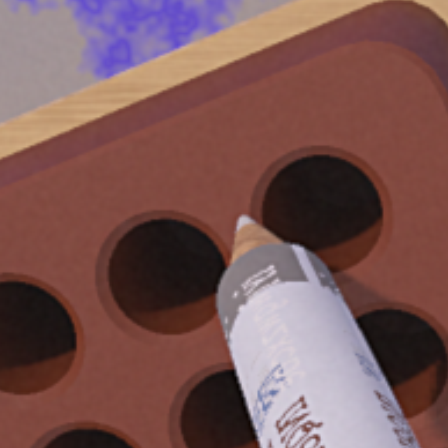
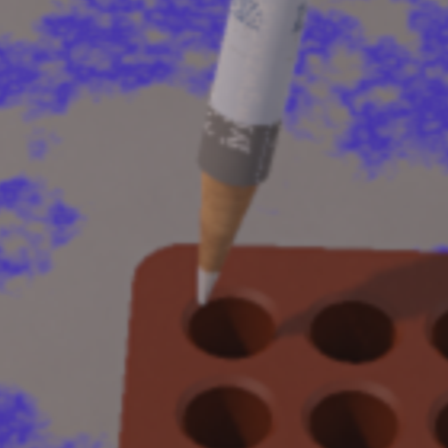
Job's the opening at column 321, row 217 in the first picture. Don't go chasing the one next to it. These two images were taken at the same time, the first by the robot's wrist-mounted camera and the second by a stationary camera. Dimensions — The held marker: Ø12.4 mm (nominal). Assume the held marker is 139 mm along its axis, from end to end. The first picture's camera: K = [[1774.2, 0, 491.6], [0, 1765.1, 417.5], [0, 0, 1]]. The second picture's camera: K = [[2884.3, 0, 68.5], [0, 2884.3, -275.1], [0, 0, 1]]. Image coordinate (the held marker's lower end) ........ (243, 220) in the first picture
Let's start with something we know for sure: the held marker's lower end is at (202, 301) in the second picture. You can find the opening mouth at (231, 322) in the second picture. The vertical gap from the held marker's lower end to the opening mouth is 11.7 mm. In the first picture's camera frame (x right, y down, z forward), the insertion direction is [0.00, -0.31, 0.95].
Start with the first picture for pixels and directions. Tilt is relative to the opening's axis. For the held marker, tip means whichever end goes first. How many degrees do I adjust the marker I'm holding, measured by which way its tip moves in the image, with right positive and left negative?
14°
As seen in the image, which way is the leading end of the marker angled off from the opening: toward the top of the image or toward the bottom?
top
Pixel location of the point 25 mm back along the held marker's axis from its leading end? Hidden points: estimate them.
(273, 290)
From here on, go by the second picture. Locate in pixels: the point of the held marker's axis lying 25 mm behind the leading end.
(229, 179)
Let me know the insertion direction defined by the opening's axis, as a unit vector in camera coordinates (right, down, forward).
[0.03, 0.83, 0.56]
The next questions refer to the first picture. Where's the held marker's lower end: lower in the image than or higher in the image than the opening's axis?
higher
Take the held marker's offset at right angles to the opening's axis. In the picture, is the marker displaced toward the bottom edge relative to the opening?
No
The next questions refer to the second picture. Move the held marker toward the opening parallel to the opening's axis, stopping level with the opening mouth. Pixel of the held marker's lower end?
(202, 348)
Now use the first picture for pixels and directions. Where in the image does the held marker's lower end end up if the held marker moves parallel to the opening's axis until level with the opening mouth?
(256, 201)
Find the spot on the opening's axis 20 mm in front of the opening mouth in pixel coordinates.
(305, 253)
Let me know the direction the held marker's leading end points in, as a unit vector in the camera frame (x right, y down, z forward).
[-0.25, -0.40, 0.88]
